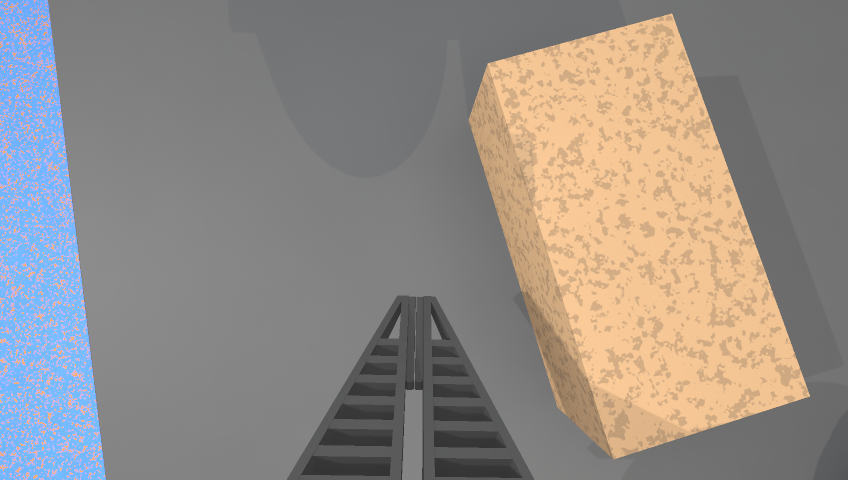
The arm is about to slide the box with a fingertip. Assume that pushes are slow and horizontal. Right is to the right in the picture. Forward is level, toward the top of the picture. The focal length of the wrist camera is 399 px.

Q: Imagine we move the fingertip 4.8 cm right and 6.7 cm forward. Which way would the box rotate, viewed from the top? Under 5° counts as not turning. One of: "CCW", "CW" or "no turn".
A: CW

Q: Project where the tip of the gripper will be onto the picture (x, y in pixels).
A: (555, 102)

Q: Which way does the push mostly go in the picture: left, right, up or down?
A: up

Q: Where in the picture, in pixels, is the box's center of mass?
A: (608, 232)

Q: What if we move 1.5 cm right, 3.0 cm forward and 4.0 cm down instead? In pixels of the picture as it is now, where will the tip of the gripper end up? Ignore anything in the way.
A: (451, 225)
